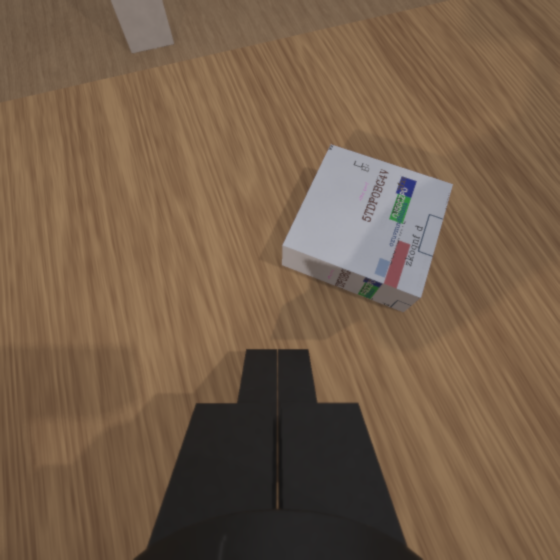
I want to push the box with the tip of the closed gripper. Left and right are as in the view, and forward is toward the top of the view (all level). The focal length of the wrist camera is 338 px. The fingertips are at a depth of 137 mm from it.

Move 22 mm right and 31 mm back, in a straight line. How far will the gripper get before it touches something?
All the way

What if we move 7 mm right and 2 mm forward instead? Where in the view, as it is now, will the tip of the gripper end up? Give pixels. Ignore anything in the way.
[293, 353]

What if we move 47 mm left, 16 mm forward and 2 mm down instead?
[167, 321]
